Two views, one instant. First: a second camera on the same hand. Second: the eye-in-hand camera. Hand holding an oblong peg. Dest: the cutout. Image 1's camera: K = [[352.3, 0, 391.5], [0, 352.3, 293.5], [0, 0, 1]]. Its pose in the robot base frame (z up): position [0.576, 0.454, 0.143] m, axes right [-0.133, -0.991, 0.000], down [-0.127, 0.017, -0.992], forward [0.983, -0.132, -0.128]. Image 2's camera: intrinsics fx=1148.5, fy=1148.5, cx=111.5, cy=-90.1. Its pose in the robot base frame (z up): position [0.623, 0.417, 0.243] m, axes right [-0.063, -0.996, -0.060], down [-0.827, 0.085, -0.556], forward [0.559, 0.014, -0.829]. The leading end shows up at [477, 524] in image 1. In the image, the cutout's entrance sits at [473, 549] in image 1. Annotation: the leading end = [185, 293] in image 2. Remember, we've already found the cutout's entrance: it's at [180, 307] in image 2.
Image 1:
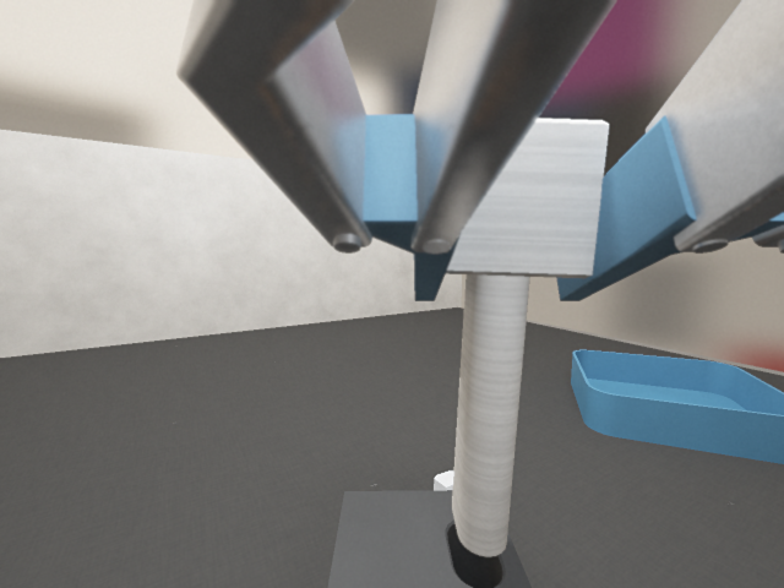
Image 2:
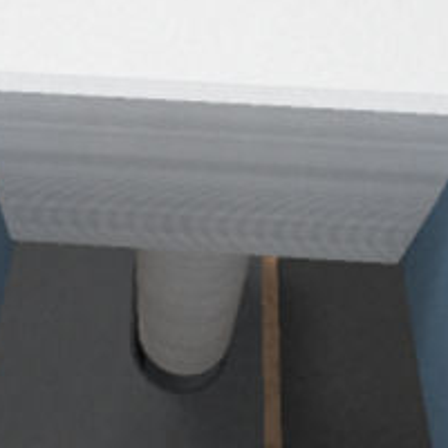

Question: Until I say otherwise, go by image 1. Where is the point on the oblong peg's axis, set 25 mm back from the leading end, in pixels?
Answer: [482, 453]
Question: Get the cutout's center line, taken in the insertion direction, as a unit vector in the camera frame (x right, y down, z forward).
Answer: [0.00, 0.99, 0.13]
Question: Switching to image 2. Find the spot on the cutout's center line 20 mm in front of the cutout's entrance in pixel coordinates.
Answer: [179, 272]
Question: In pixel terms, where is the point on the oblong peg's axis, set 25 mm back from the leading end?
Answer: [190, 246]
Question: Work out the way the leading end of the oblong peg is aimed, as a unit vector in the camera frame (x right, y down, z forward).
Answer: [0.03, 0.54, 0.84]
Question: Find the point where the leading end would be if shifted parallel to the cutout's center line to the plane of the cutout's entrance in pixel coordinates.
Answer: [186, 307]
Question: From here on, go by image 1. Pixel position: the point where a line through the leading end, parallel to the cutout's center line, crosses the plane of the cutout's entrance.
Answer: [476, 549]
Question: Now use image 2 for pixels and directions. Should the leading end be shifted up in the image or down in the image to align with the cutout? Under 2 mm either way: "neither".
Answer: neither
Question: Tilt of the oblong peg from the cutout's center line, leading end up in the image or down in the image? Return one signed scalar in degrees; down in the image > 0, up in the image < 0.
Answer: -1
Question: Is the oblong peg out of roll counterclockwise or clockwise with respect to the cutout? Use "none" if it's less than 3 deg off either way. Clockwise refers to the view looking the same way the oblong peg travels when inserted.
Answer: none
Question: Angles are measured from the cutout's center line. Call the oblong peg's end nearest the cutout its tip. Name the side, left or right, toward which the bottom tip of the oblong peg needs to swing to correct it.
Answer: right
